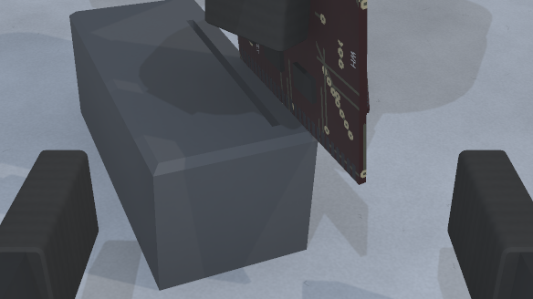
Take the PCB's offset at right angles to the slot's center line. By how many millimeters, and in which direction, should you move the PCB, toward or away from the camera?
20 mm away from the camera
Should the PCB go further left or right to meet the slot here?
left
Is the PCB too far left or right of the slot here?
right
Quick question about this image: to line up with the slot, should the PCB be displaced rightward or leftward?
It should be displaced leftward.
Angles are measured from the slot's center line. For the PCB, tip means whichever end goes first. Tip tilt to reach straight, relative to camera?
3.5° toward the camera.
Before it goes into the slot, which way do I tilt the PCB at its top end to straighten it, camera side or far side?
Far side
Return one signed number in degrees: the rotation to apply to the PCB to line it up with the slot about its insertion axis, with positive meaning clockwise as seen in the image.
1.5
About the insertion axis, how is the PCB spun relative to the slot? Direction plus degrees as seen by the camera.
CCW 1.5°
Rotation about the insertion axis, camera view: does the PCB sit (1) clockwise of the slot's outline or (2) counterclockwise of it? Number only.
2
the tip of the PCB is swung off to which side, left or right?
right
